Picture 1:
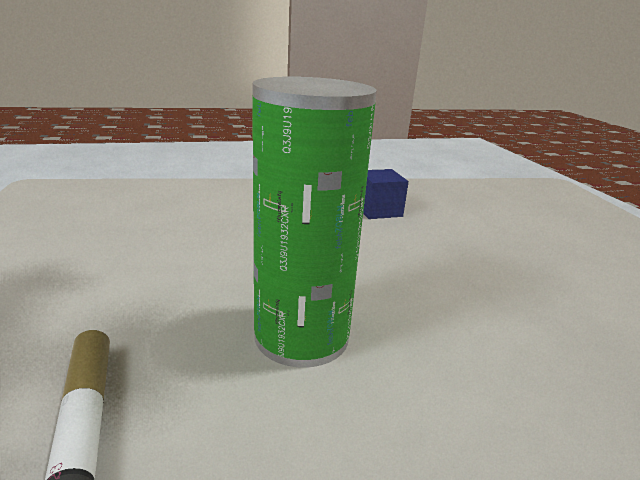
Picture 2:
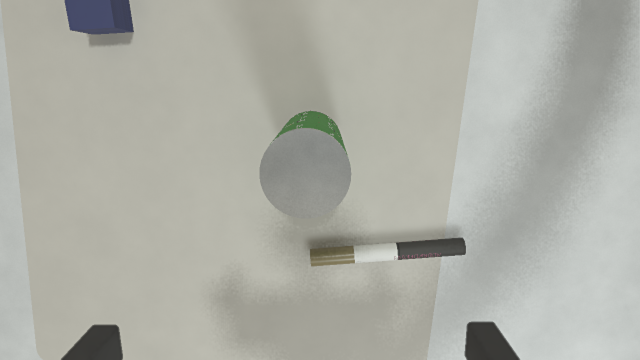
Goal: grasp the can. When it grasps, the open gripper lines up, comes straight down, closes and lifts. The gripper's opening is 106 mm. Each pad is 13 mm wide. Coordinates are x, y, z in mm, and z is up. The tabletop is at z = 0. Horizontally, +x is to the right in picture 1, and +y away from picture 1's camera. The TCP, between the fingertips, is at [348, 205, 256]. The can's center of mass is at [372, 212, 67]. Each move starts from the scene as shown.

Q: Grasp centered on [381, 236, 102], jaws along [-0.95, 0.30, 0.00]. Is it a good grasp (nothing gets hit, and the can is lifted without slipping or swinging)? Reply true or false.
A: false

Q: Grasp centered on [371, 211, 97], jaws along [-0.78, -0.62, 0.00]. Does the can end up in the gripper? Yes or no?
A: Yes

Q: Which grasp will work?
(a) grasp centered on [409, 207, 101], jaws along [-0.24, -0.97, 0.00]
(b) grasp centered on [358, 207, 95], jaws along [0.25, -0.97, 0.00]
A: (b)

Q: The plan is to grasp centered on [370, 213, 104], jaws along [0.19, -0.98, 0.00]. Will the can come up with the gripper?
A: Yes.

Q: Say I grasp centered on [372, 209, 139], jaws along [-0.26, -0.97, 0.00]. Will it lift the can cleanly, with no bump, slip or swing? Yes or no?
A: No

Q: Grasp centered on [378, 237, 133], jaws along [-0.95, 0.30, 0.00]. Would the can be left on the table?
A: Yes.

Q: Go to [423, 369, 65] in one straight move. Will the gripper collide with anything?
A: No

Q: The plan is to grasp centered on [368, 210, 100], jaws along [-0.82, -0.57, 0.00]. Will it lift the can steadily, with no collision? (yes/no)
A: yes

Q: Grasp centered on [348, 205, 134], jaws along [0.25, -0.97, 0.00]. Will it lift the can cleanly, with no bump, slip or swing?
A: No.

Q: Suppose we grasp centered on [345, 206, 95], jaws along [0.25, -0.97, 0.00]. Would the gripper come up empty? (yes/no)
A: yes

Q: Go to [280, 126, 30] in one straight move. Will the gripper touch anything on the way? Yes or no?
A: No

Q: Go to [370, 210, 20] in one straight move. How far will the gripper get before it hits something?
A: About 188 mm

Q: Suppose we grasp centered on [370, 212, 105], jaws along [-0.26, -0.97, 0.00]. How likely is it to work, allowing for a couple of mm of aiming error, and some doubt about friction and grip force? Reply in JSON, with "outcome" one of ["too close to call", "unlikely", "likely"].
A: {"outcome": "likely"}
